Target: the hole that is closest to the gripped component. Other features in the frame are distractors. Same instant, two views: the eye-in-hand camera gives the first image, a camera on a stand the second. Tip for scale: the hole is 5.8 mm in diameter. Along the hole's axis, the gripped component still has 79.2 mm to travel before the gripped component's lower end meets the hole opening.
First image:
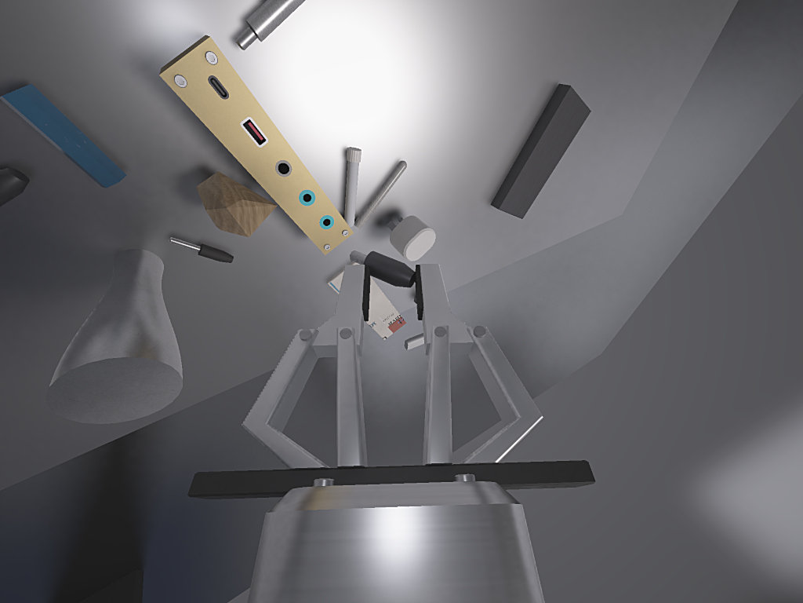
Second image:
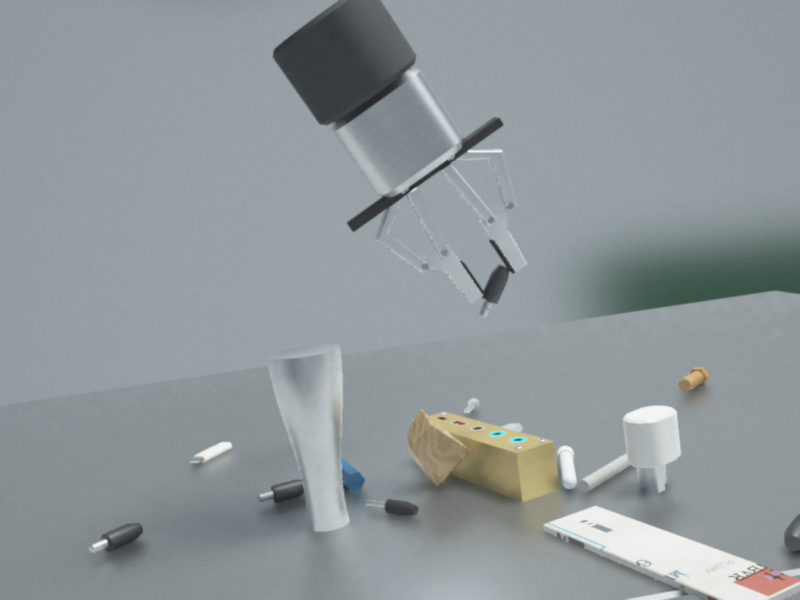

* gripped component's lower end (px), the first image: (351, 255)
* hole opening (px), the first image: (307, 197)
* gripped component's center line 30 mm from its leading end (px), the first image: (403, 276)
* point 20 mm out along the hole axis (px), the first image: (316, 209)
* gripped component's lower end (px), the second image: (482, 315)
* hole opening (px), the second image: (497, 433)
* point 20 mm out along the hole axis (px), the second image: (493, 404)
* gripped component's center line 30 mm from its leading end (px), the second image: (500, 273)
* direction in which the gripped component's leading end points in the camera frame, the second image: [-0.39, 0.91, 0.12]
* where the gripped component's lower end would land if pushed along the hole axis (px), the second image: (496, 433)
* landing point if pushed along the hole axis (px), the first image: (306, 196)
